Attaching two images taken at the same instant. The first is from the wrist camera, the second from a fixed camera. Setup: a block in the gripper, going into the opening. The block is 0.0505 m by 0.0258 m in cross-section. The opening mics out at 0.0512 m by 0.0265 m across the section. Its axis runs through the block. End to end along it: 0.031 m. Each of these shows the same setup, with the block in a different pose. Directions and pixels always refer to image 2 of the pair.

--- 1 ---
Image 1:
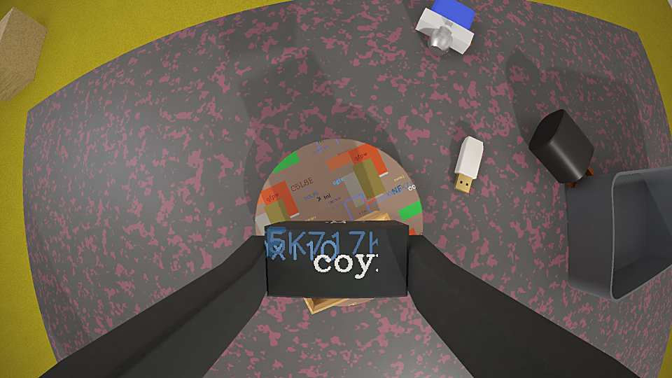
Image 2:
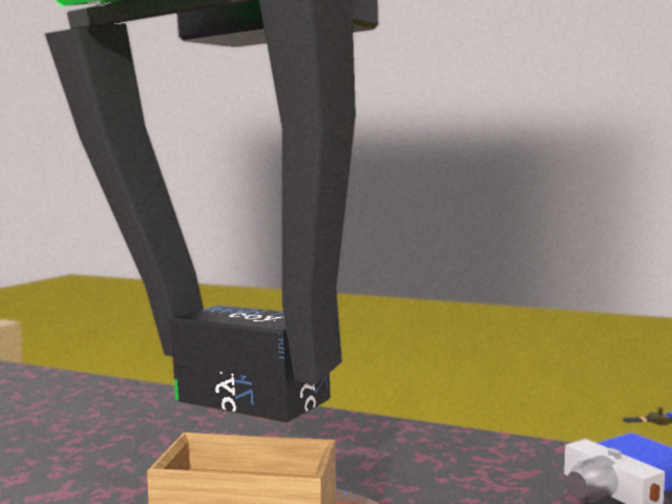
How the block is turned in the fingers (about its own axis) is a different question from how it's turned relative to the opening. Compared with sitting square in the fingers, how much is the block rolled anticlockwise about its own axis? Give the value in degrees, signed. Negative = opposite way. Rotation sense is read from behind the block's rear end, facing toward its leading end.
0

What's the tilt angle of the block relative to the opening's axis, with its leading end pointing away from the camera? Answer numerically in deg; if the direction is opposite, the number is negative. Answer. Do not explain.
0

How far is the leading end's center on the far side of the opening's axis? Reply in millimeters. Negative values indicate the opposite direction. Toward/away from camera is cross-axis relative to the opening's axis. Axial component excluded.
11.5

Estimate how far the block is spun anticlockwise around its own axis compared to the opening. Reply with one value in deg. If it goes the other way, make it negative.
-24
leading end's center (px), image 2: (252, 401)
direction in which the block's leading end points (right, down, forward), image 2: [0.04, 0.99, 0.12]

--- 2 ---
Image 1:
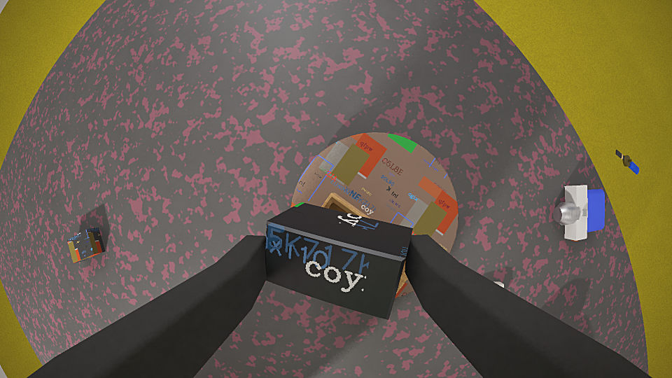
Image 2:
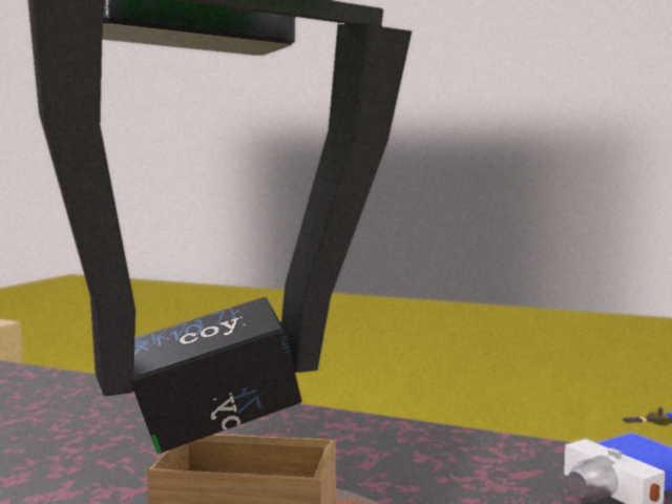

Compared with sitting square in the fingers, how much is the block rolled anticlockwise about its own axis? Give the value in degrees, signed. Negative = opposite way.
-8

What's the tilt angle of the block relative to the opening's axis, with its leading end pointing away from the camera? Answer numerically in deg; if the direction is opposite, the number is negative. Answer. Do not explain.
17

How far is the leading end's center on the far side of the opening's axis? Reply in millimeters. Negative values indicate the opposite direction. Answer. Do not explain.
6.9

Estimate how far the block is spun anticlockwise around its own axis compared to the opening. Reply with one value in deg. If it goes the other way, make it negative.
25
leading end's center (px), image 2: (225, 408)
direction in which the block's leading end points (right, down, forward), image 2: [0.17, 0.88, 0.43]

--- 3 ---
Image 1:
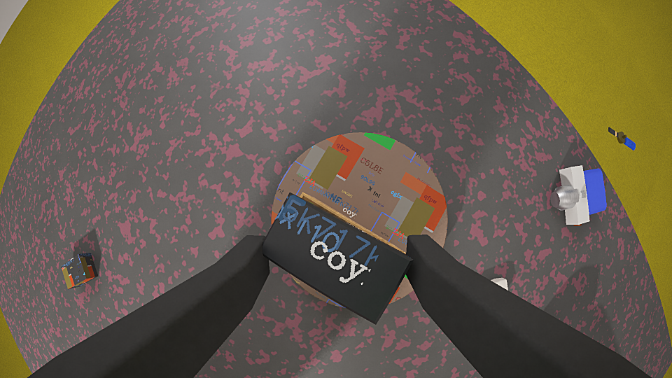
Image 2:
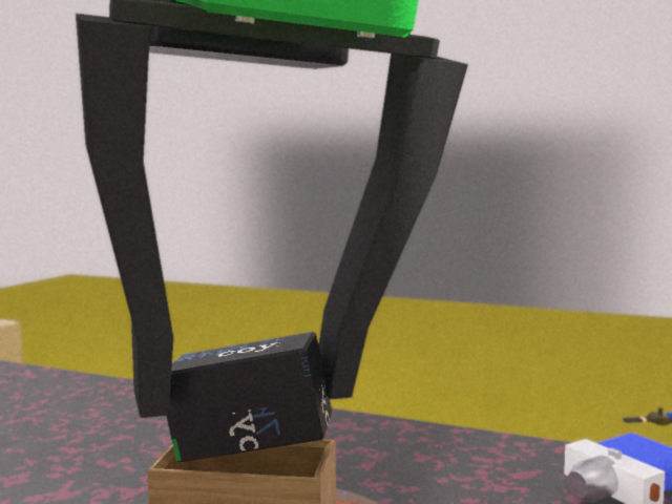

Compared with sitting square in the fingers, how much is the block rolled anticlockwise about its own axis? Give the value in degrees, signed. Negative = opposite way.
-29

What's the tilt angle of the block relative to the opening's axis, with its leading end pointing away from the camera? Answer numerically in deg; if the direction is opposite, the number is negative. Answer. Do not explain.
-3

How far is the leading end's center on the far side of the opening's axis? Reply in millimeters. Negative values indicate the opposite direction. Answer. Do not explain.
1.3

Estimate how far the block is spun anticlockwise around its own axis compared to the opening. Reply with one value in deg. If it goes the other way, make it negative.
2
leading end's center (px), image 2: (258, 437)
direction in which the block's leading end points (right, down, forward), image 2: [0.20, 0.98, 0.09]

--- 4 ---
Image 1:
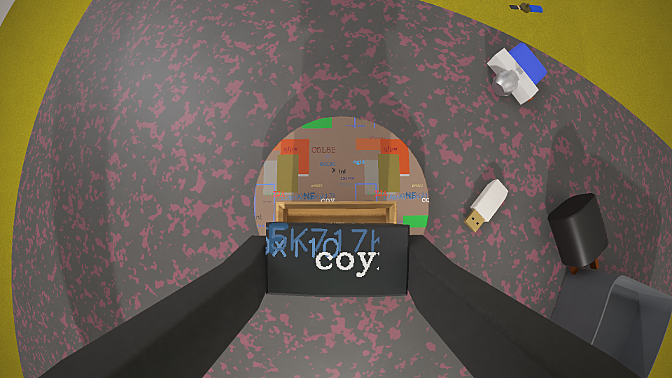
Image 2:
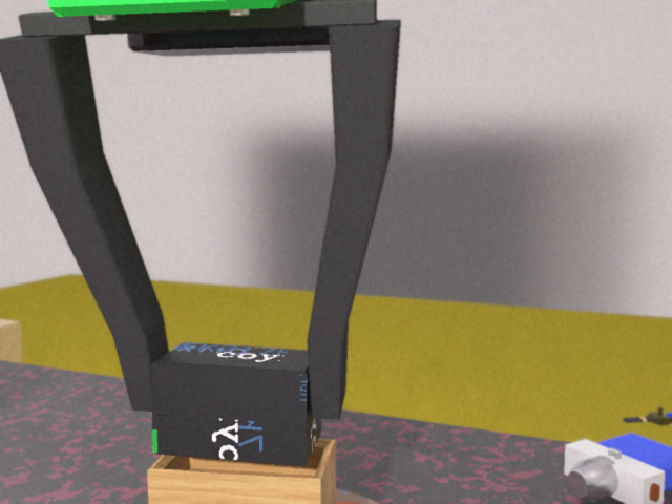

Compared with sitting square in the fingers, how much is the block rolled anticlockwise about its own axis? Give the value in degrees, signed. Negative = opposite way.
-1

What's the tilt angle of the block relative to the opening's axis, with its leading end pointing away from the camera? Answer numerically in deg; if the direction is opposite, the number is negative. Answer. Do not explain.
0

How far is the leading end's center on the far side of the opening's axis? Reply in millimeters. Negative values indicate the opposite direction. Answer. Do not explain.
-6.0

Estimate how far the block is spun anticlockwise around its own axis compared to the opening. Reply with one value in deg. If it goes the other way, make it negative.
-1
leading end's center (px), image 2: (239, 445)
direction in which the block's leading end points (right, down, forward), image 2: [-0.02, 0.99, 0.13]
